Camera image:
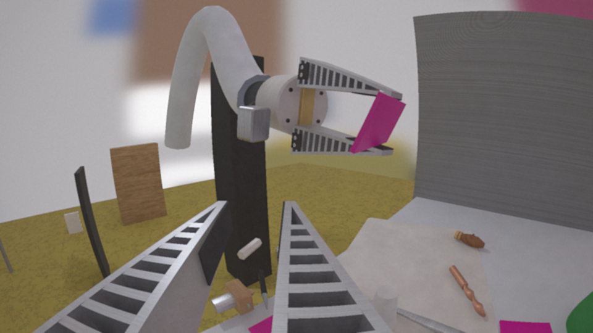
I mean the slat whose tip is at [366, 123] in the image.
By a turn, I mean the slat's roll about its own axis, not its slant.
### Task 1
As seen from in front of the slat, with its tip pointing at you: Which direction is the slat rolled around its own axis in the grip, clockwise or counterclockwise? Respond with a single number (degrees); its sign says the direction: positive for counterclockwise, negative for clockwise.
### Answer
-18
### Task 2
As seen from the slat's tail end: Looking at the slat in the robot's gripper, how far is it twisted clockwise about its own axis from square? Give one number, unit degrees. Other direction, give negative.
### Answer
-18
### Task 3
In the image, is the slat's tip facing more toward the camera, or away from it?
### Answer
toward
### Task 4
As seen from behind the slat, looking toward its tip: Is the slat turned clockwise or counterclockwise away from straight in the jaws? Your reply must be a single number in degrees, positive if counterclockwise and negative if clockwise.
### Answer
18
